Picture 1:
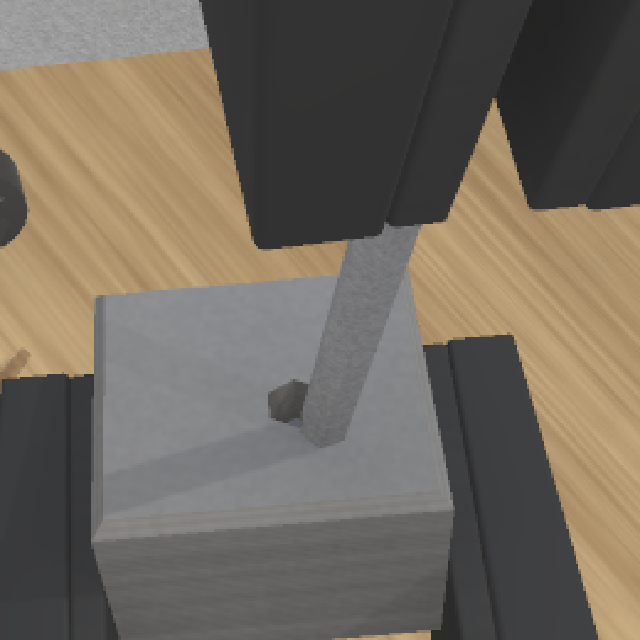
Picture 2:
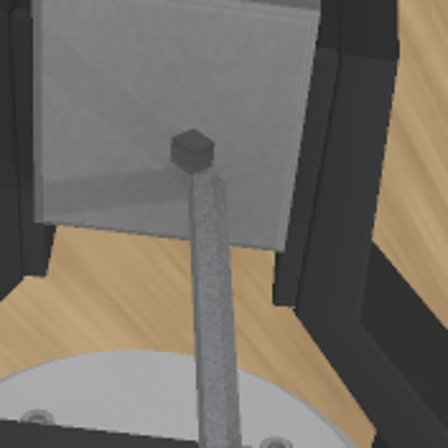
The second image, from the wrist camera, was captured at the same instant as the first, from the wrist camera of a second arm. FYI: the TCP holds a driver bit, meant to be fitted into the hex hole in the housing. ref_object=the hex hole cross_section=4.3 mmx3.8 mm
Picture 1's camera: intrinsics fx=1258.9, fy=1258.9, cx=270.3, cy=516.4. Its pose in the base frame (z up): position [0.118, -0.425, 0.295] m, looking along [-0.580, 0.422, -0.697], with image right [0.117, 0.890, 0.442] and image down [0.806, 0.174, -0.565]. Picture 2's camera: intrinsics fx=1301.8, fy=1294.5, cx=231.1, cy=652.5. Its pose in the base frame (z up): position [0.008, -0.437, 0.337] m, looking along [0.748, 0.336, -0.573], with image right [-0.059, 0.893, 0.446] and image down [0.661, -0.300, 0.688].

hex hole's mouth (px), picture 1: (296, 403)
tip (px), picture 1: (322, 426)
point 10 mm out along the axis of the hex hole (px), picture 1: (290, 295)
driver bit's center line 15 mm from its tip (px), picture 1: (358, 311)
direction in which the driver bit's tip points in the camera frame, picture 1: [-0.09, 0.35, 0.93]
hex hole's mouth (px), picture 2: (192, 151)
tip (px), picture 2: (206, 184)
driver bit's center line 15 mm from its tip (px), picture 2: (213, 318)
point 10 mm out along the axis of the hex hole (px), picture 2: (183, 211)
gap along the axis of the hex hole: 0.5 mm
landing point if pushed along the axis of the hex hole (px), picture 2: (206, 181)
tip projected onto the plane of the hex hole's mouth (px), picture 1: (322, 430)

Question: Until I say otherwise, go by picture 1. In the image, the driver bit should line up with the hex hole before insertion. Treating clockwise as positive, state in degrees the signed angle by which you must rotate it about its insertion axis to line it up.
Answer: -12°

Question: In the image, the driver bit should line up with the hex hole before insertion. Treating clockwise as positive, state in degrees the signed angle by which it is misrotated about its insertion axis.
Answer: +12°

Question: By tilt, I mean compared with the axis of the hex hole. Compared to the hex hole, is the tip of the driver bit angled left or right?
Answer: Left.

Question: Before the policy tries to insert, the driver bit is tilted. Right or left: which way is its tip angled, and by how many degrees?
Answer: Left, 8 degrees

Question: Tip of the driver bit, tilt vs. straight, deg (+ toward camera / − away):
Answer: -15°

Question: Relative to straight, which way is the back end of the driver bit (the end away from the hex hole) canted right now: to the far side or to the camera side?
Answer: Camera side

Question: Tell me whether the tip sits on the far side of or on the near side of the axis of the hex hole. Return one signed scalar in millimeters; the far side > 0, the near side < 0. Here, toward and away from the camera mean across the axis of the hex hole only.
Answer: -2.5

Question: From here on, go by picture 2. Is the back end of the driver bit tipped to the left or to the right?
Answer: right

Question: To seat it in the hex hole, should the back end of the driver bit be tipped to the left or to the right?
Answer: left
